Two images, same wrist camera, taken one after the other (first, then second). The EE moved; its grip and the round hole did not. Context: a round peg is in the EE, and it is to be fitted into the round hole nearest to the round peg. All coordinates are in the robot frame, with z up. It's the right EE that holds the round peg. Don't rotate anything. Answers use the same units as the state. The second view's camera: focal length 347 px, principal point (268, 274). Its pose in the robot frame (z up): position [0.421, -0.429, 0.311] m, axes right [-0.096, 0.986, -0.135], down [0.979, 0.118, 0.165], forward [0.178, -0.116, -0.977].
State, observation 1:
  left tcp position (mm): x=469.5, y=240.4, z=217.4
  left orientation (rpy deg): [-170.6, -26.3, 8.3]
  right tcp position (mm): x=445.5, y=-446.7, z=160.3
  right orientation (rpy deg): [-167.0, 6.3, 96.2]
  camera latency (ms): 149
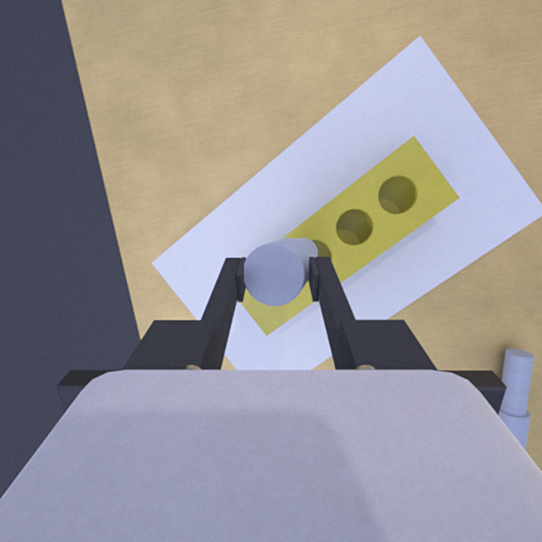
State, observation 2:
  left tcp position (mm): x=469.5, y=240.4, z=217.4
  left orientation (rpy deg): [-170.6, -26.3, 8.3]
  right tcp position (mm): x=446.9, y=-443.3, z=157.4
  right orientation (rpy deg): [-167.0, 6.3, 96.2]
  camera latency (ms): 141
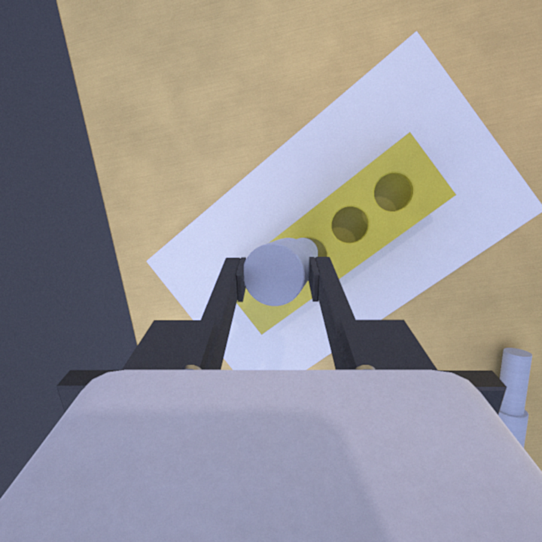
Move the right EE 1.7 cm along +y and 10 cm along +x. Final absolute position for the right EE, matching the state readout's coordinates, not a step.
x=546.9, y=-426.3, z=157.4
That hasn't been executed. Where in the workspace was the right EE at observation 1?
x=445.5, y=-446.7, z=160.3
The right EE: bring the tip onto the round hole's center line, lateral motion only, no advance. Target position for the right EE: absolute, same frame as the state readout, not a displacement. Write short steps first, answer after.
Now at x=446.9, y=-443.3, z=157.4
Move by x=3.3, y=4.2, z=0.0
x: 446.9 + 3.3 = 450.2
y: -443.3 + 4.2 = -439.1
z: 157.4 + 0.0 = 157.4
Final answer: x=450.2, y=-439.1, z=157.4
